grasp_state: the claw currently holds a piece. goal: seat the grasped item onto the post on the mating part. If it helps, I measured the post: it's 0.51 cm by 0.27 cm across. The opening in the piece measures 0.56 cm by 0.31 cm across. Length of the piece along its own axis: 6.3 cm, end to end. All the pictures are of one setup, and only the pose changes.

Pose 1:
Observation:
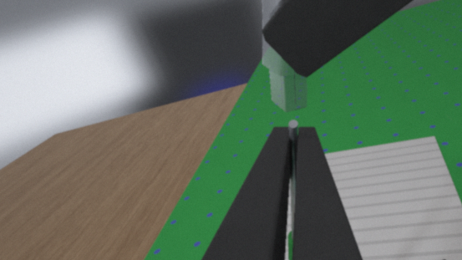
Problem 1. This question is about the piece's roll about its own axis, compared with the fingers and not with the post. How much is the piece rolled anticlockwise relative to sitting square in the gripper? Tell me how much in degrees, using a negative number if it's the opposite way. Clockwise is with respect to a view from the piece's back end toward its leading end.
30
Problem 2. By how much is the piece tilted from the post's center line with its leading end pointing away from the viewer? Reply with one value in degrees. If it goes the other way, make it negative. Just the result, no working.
2
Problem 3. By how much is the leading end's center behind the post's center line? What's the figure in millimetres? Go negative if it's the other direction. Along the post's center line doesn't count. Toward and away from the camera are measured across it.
0
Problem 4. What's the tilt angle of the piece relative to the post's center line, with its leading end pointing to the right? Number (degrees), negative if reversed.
1
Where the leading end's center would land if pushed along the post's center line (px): (289, 123)

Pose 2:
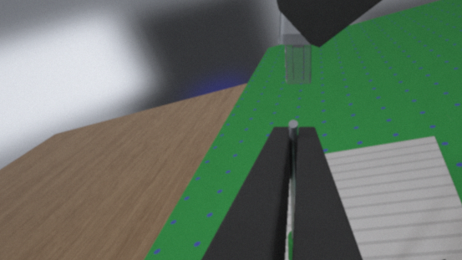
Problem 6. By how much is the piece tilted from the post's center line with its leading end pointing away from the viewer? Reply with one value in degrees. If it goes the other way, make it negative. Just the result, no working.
-1
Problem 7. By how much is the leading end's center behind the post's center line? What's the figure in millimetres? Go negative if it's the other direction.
5
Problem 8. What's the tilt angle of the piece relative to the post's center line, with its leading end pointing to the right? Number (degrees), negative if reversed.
0
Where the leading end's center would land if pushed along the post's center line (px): (298, 116)

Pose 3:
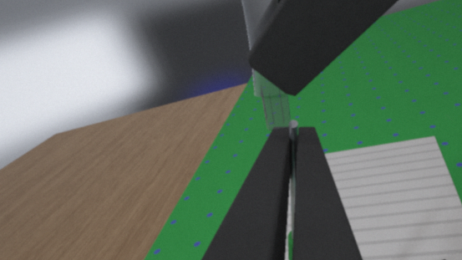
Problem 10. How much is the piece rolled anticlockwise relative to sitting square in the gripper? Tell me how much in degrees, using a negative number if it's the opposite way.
0
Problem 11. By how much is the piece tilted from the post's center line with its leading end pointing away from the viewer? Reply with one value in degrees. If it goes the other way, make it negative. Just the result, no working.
0
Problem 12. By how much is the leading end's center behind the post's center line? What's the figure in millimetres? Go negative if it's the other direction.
0
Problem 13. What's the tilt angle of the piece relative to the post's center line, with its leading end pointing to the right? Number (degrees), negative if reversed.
6
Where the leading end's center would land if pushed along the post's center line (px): (279, 123)

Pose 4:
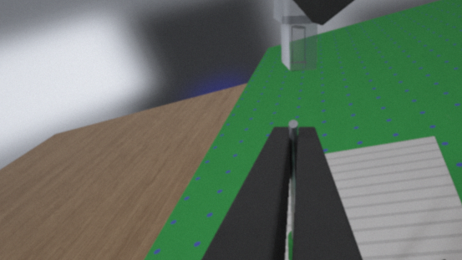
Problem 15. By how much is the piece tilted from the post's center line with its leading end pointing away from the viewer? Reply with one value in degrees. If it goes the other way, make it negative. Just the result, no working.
-2
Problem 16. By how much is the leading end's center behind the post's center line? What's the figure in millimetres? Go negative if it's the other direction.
-3
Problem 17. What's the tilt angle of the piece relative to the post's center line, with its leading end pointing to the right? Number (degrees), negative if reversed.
0
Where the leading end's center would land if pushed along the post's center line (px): (299, 129)

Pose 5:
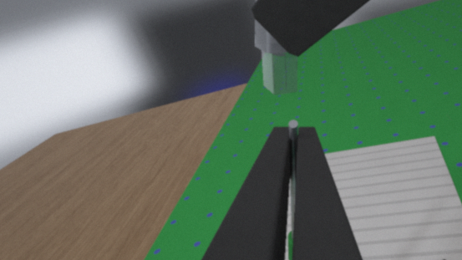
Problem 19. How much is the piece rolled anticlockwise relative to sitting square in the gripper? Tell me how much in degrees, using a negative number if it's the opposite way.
23
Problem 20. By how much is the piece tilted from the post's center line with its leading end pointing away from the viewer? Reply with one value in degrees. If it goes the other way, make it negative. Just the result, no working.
-4
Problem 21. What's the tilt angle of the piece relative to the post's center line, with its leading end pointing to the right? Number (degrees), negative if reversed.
0
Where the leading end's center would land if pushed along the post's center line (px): (281, 123)

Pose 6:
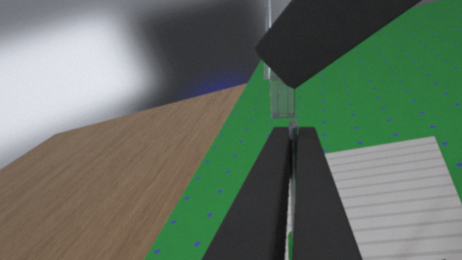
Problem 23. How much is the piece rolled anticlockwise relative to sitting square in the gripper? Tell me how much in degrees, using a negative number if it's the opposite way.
10
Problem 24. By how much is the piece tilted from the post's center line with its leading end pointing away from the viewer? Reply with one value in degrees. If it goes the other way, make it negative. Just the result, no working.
-15
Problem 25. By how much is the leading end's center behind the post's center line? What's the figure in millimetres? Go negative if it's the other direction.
3
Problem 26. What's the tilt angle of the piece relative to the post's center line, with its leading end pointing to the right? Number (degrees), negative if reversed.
-1
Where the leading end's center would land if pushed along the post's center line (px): (283, 119)

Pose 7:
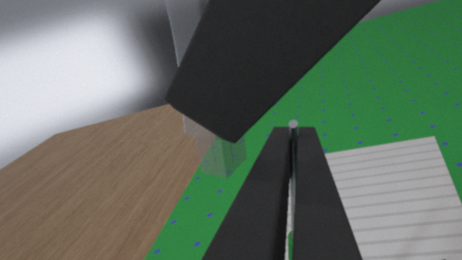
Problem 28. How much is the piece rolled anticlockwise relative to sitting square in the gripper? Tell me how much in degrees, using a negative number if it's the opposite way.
-20
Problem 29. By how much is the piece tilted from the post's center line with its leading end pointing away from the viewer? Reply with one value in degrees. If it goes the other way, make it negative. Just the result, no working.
0
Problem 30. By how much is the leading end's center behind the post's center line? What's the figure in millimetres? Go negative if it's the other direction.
-20
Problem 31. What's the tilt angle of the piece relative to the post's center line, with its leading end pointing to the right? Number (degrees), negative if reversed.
0
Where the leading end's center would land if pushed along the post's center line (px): (225, 166)

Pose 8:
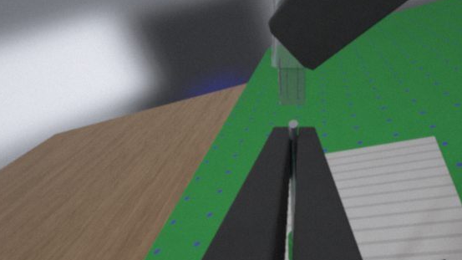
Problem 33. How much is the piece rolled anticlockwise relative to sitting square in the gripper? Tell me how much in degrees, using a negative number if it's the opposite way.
0
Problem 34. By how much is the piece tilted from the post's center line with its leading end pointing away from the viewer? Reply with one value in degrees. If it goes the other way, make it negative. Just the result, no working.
0
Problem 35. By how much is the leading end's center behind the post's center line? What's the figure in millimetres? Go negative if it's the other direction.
0
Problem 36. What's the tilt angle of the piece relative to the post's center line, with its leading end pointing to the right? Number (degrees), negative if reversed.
0
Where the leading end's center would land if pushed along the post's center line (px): (293, 123)
